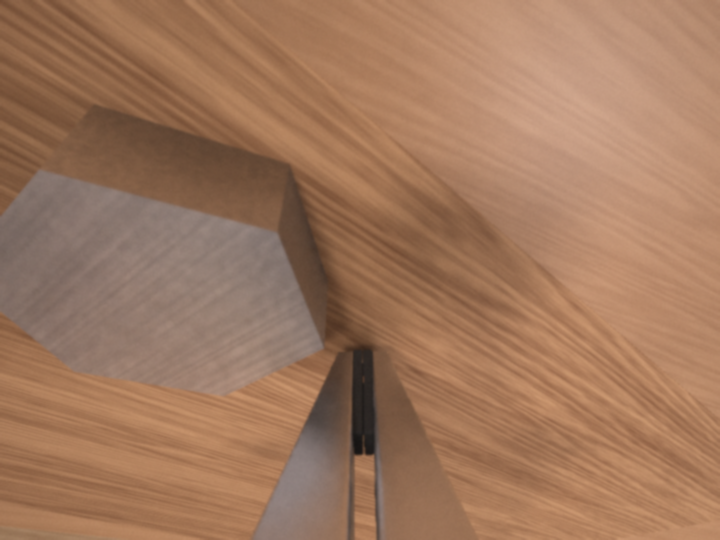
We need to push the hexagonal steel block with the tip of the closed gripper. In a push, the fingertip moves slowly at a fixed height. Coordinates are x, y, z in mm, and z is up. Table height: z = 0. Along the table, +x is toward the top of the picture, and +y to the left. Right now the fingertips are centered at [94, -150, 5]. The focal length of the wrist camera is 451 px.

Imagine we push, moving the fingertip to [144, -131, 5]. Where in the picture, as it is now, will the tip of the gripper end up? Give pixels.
[269, 230]

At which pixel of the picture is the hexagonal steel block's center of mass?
[171, 277]

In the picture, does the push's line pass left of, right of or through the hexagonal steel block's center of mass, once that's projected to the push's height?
Right of it

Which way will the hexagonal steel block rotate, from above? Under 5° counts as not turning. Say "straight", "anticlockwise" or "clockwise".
anticlockwise
